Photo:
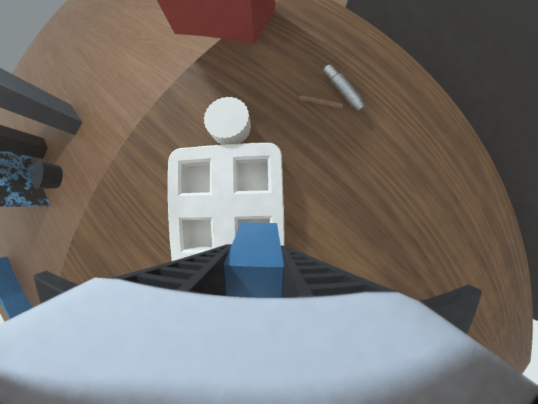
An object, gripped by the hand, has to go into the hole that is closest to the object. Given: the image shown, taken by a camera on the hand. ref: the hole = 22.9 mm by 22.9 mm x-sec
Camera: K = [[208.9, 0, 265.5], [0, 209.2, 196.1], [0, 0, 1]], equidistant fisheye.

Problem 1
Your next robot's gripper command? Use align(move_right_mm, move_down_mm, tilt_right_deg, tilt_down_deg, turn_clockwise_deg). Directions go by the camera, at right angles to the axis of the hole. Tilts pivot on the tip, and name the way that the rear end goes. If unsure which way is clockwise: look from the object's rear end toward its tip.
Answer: align(-4.1, 0.1, 0, -11, -3)
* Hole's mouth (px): (253, 235)
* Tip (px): (258, 239)
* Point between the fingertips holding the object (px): (256, 262)
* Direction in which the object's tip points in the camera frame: [0.00, -0.17, 0.99]
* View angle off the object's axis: 21°
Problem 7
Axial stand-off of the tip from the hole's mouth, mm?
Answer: Unclear when looking along the axis: about 10 to 26 mm. A look from the side would settle it.
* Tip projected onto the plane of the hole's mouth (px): (259, 235)
